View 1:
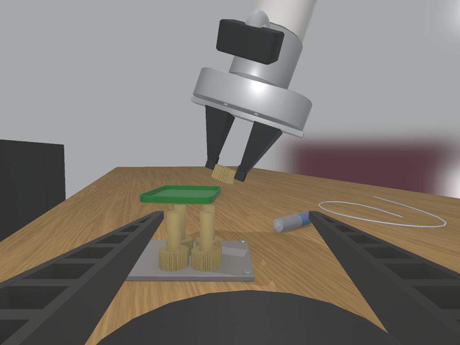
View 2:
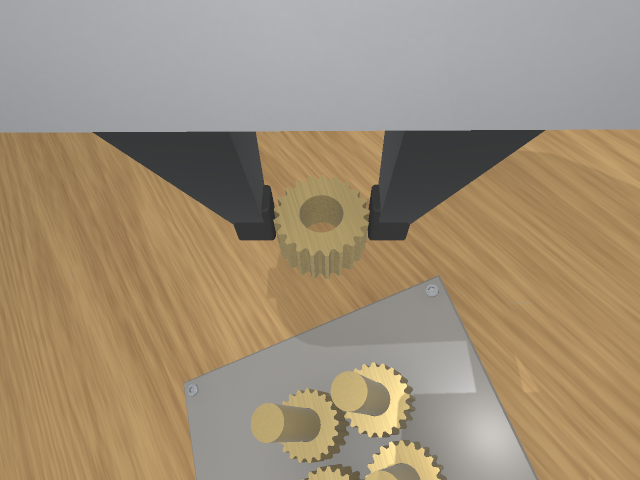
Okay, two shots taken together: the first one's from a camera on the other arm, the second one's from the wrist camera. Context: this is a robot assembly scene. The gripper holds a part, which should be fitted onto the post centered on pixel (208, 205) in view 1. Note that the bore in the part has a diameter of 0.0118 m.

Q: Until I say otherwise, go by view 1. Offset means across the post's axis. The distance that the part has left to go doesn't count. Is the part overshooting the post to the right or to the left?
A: right

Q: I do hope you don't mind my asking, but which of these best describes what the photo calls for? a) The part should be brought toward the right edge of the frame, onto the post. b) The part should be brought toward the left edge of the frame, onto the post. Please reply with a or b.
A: b

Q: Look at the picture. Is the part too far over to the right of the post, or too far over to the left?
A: right

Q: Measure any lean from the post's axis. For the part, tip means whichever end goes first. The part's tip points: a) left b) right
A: a

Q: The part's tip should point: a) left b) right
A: b

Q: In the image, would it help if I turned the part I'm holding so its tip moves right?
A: Yes

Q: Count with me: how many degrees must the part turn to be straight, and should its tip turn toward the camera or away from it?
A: 2 degrees, toward the camera.

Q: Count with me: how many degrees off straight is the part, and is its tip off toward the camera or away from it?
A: 2 degrees, away from the camera.

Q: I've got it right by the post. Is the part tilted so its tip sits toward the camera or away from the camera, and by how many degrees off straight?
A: Tip away from the camera, 2°

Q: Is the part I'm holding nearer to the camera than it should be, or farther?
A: It's farther than it should be.
